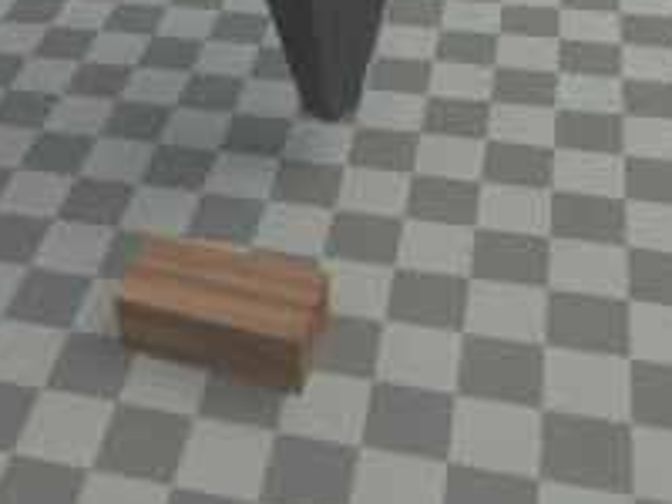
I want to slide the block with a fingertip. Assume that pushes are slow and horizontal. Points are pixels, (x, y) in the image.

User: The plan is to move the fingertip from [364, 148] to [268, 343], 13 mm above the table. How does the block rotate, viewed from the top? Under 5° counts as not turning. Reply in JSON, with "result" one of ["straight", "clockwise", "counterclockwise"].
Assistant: {"result": "clockwise"}
